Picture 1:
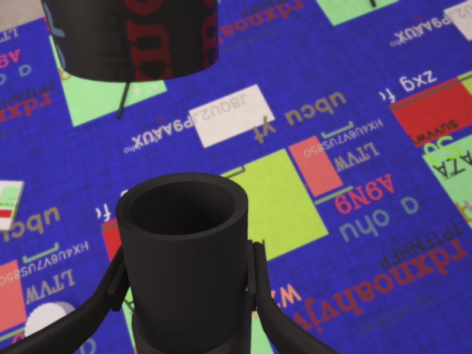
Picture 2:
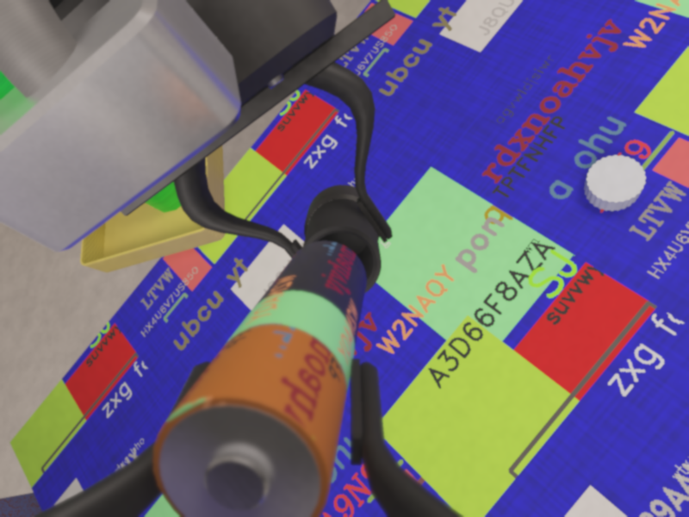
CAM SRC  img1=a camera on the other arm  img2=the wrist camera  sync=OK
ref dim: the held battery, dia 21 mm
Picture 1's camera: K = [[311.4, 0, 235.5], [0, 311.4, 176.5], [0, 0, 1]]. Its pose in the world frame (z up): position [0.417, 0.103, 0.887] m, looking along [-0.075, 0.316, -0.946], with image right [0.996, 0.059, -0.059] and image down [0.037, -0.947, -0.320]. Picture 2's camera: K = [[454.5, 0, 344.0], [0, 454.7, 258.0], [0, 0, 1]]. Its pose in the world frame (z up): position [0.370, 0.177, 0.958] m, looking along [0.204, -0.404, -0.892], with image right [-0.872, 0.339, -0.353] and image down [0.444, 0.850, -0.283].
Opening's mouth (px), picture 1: [183, 199]
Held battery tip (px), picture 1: [144, 59]
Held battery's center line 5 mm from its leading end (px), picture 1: [137, 20]
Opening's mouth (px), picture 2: [340, 264]
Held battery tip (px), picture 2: [326, 279]
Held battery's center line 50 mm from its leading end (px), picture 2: [280, 383]
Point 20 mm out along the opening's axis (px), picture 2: [339, 293]
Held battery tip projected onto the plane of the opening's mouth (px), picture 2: [330, 240]
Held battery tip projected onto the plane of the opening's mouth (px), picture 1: [164, 224]
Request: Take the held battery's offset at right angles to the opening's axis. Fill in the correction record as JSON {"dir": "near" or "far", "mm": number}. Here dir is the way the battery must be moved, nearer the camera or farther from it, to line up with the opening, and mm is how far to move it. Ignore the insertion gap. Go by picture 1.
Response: {"dir": "far", "mm": 8}
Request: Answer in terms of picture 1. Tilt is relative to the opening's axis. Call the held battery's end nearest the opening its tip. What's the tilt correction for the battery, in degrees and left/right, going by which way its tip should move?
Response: 2° left
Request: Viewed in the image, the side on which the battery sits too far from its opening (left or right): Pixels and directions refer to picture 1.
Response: Left
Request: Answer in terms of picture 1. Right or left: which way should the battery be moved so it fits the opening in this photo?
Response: right
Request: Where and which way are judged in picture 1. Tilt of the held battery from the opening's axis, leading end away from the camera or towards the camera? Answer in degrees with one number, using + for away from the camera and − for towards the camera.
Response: +9
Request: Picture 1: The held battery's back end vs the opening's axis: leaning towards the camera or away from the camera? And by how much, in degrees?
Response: Towards, 9 degrees
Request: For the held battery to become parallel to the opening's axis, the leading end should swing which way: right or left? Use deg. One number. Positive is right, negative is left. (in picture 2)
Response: -6
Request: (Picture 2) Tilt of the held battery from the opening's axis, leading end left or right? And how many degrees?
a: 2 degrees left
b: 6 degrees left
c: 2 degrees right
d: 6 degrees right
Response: d
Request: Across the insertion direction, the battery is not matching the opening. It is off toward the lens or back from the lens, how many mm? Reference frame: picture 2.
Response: Toward the lens, 8 mm.
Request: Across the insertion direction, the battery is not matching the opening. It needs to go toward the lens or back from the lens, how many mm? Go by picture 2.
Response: Back from the lens, 8 mm.
